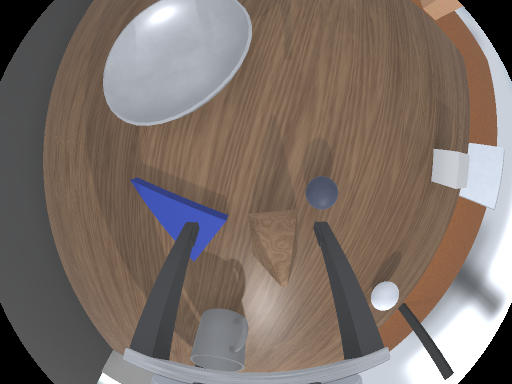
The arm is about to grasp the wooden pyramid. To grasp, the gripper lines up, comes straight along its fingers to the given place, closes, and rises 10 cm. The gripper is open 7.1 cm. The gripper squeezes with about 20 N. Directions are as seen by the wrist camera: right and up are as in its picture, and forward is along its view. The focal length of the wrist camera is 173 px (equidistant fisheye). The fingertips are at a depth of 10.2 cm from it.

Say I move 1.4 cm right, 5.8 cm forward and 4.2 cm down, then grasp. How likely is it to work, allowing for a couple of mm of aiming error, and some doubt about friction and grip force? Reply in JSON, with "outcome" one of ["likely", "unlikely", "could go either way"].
{"outcome": "likely"}
